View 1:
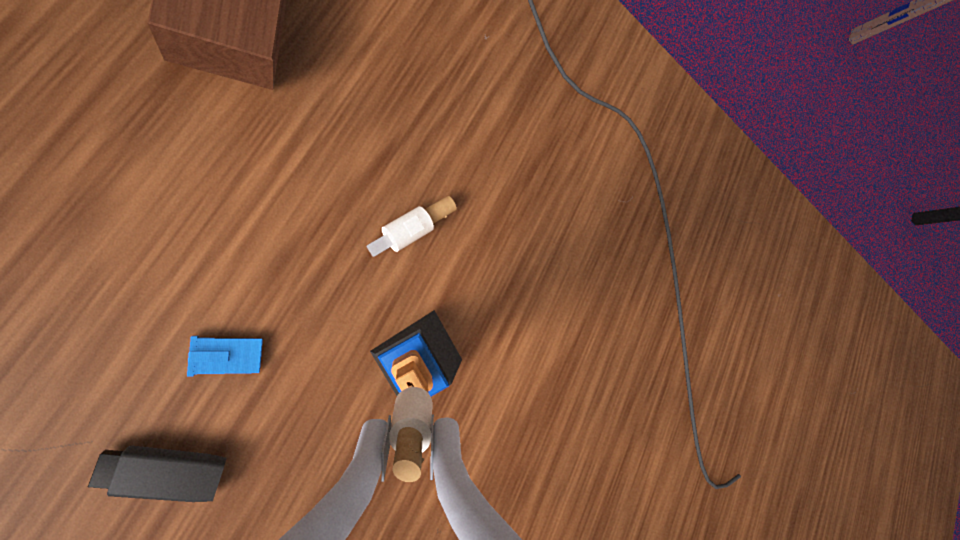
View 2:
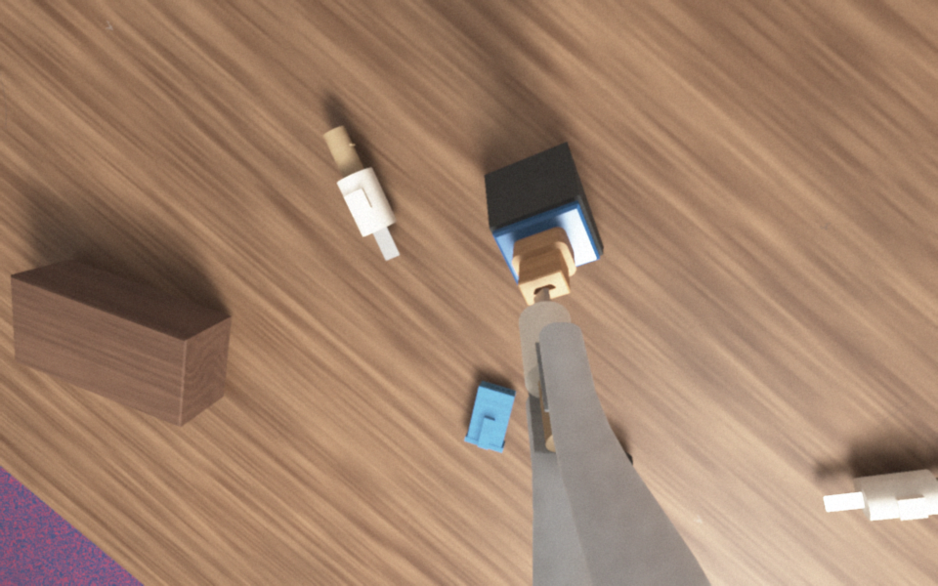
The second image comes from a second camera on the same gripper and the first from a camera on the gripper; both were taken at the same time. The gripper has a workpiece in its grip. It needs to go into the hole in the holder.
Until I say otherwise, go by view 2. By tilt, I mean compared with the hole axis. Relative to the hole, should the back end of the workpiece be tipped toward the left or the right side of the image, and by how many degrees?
Toward the left side, 6 degrees

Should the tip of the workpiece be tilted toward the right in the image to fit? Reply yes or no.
yes

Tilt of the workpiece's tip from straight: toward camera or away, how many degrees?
Toward, 4°

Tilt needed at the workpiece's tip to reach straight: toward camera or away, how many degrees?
Away, 4°

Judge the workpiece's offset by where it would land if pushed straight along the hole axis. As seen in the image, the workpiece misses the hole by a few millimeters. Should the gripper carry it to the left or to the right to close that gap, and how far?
To the right, 1.0 mm

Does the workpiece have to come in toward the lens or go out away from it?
out

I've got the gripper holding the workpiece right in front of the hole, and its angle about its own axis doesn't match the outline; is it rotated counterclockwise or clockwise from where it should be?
It's rotated 29° counterclockwise from where it should be.
